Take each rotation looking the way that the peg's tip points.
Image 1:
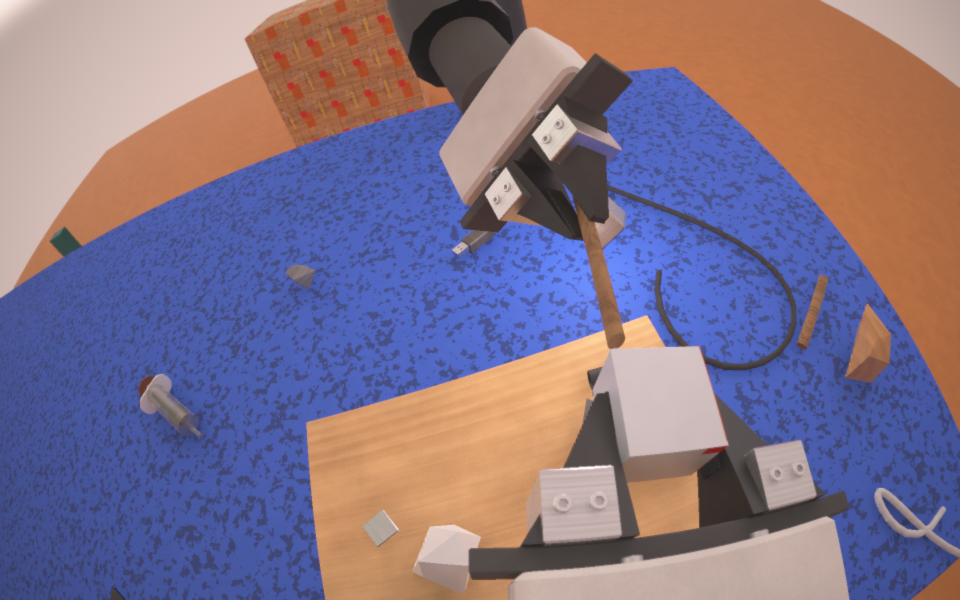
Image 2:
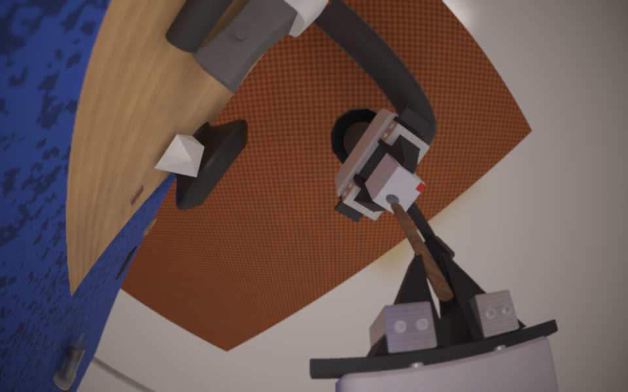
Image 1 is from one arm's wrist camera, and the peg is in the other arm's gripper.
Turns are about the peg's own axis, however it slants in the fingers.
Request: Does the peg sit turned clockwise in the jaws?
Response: Yes

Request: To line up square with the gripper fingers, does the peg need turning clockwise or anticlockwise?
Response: Anticlockwise
